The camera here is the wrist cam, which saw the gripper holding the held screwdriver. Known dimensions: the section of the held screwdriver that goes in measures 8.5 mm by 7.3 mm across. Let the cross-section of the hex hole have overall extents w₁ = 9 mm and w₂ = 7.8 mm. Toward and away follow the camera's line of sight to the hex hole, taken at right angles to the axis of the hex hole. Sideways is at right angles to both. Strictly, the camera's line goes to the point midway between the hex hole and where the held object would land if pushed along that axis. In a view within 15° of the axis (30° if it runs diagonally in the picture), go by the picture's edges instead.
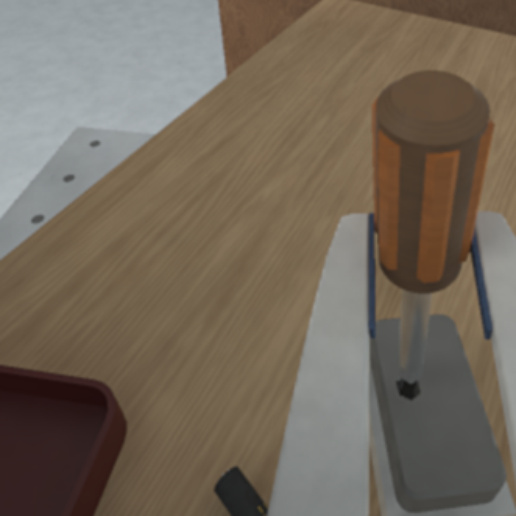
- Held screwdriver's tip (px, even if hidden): (410, 372)
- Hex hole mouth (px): (408, 387)
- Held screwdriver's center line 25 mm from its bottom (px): (412, 339)
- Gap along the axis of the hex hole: 8.1 mm
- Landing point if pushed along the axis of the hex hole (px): (407, 383)
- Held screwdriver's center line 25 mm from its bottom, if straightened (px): (420, 333)
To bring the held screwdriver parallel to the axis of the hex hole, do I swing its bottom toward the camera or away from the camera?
Toward
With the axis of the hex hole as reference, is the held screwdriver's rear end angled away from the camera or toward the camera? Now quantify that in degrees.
6.2 degrees toward
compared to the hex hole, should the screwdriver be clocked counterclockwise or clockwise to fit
counterclockwise
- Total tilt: 7.3 degrees
